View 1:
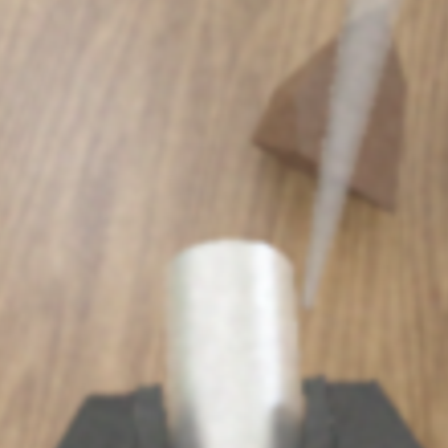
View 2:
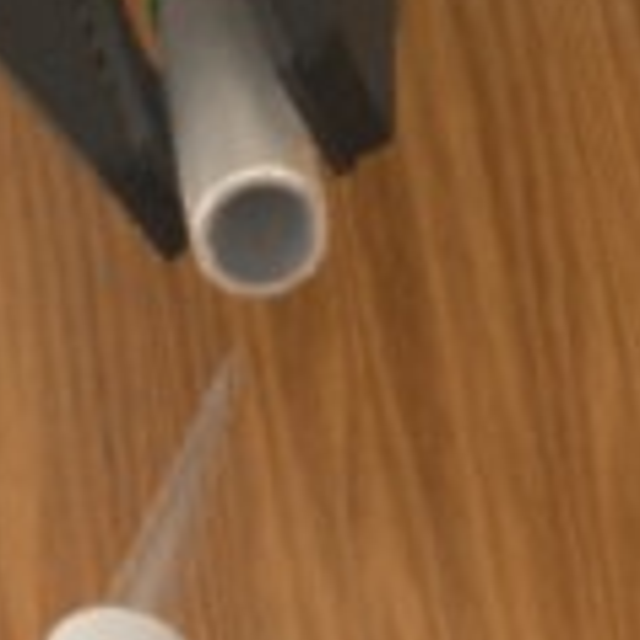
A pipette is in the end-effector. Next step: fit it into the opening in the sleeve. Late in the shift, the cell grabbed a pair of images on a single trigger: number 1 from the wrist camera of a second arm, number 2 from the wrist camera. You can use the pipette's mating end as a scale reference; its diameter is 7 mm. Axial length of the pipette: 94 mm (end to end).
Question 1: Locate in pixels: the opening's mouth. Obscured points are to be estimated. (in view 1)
[228, 270]
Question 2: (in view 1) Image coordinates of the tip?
[305, 308]
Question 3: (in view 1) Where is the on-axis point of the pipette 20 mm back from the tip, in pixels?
[344, 133]
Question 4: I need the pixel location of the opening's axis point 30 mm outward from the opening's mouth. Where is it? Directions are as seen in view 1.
[215, 11]
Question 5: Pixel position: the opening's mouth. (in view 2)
[261, 236]
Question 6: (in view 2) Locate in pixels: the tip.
[235, 358]
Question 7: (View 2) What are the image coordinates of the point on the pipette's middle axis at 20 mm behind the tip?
[191, 482]
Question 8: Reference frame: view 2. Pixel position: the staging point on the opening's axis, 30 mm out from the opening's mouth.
[306, 423]
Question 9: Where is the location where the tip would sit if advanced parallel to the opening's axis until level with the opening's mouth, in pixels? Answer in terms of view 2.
[235, 356]
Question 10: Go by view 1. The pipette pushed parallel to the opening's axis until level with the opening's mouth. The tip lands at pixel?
[306, 311]
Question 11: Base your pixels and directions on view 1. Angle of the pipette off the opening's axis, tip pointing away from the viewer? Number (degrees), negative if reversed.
7
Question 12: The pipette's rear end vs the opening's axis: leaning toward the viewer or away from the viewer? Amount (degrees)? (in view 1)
7° toward
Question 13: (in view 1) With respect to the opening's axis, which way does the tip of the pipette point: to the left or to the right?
Left
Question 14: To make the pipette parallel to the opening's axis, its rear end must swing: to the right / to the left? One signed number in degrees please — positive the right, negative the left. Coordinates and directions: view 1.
-15
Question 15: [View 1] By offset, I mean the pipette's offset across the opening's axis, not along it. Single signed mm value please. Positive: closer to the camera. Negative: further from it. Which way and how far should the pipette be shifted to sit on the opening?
9.6
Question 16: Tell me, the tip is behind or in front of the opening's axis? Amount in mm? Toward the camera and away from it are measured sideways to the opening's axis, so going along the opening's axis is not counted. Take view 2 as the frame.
11.2 mm behind
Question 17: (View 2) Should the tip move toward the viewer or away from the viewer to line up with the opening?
Toward
